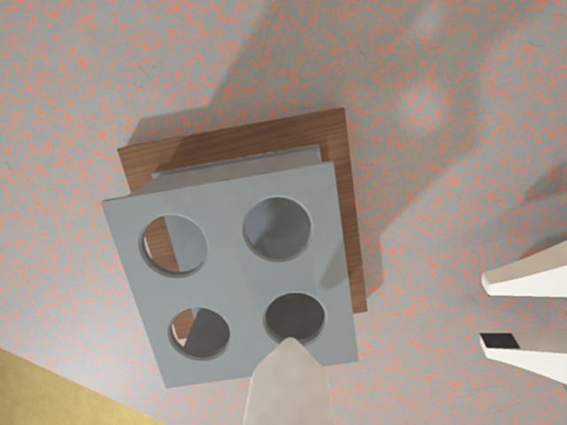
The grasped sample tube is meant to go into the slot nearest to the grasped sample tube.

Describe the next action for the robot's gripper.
Tilt the grasped sample tube's rear end 6° to the far side, pivoting on its tip. Move the grasped sample tube 2 mm right and 1 mm to the near side. Then push it straight in.
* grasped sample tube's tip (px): [290, 344]
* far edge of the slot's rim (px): [296, 345]
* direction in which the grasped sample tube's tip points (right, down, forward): [0.03, -0.21, 0.98]
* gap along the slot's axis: 15 mm
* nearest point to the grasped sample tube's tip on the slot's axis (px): [296, 342]
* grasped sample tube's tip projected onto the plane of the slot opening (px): [289, 322]
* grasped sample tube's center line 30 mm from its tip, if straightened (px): [292, 406]
